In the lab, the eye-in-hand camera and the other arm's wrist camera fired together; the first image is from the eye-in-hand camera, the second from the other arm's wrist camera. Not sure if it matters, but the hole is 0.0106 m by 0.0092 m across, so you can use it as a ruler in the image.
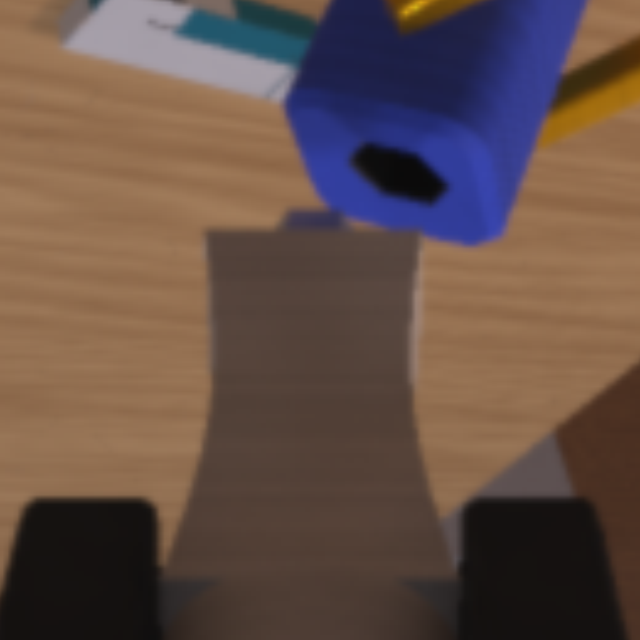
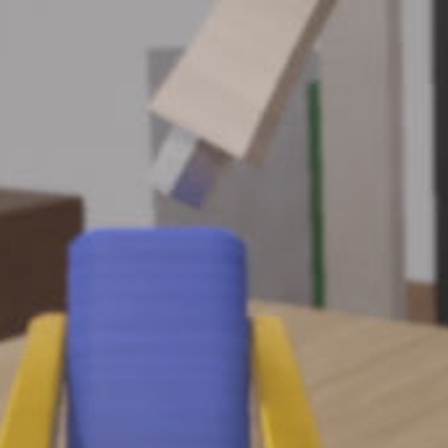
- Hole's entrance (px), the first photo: (397, 174)
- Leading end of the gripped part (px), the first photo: (314, 246)
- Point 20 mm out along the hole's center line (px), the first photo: (326, 349)
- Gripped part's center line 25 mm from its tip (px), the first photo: (312, 400)
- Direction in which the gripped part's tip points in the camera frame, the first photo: [0.00, -0.43, 0.90]
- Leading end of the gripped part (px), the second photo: (174, 197)
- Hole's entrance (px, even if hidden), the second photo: (167, 252)
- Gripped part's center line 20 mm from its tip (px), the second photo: (241, 74)
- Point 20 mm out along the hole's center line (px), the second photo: (167, 122)
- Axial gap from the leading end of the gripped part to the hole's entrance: 10 mm
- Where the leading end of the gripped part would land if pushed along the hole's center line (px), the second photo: (174, 265)
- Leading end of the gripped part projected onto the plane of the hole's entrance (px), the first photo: (352, 158)
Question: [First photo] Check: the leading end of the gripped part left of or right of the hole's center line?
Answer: Left
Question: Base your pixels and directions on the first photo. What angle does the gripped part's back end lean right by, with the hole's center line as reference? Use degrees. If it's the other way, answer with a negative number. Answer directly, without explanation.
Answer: 12
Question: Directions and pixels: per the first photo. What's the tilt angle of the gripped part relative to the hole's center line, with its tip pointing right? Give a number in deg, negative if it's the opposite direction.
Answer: -12
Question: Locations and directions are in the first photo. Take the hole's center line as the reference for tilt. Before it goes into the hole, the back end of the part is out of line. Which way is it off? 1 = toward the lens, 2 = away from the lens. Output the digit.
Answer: 1
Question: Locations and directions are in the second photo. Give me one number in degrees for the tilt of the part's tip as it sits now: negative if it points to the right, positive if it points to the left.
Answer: +29°
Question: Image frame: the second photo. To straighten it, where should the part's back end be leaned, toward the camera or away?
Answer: It should be leaned away from the camera.
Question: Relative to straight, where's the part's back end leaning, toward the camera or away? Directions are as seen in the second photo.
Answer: It's leaning toward the camera.
